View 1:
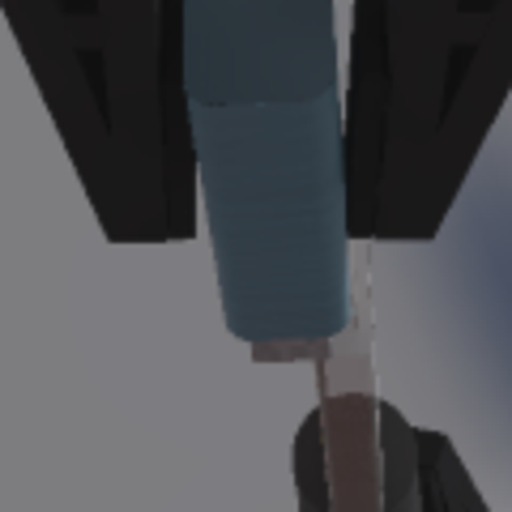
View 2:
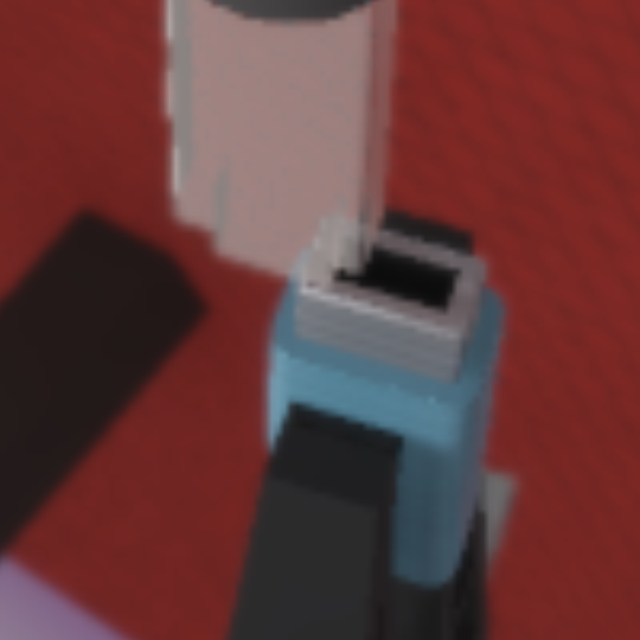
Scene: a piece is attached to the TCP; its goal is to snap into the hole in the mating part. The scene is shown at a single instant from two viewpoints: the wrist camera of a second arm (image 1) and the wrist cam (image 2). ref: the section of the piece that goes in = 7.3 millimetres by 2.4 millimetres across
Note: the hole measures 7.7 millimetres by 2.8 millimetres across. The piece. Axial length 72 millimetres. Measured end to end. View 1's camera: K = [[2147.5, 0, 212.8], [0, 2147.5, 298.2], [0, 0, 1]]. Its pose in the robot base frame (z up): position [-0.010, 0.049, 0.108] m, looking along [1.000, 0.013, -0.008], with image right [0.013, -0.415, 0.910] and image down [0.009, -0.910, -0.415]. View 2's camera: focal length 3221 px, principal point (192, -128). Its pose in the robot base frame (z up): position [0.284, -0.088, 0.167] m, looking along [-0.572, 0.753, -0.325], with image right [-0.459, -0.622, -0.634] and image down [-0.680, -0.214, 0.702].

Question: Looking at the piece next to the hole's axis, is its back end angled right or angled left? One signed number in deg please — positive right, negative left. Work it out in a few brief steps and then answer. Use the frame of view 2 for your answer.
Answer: Tip at (278, 255)
20 mm back along its center line: (280, 83)
If it were straight, that would be at (282, 81)
The difference has a component of 1.6 px left
At about 18.06 px/mm, that's 1.6 / 18.06 = 0.1 mm
Its back end leans asin(0.1 / 20) = 0° that way
=> 0
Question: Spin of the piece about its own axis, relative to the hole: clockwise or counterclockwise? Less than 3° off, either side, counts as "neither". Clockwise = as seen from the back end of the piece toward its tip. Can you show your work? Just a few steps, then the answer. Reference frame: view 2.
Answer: Across its tip, its midline runs from (221, 238) to (335, 273)
Matched to the hole, that would run from (221, 238) to (335, 272)
So it's rolled about 0°
=> neither
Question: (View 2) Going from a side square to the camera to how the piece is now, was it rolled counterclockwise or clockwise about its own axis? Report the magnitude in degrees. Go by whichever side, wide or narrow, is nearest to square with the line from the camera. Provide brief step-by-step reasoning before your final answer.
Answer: Across its tip, its midline runs from (221, 238) to (335, 273)
Square to the camera, that would run from (218, 254) to (338, 256)
So it's rolled about 18° clockwise
=> clockwise, 18°
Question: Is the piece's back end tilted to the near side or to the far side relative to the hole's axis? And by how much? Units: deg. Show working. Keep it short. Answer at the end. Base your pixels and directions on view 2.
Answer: If it were straight, the piece would be seen about 29° from end-on
It's seen about 28° from end-on
Its back end leans 29 - 28 = 1° to the near side, so its tip points to the far side
=> near side, 1°
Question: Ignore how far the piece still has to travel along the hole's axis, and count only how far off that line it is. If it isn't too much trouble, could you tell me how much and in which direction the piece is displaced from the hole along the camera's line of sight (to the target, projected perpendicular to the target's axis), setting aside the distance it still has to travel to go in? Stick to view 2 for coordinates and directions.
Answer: 1.6 mm toward the camera
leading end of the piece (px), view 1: (337, 255)
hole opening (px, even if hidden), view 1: (291, 300)
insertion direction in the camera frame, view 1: [-0.09, -0.50, -0.86]
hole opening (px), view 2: (392, 273)
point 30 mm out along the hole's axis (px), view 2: (414, 8)
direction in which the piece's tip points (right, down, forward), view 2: [0.02, 0.58, 0.82]
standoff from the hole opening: 4.4 mm
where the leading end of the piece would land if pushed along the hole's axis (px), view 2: (277, 290)
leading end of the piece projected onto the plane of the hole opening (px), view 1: (334, 225)
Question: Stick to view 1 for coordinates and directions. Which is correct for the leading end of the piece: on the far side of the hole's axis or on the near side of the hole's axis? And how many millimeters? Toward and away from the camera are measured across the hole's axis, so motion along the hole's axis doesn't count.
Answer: far side, 6.1 mm
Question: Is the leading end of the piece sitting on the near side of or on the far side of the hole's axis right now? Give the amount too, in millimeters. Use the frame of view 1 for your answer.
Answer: far side, 6.1 mm
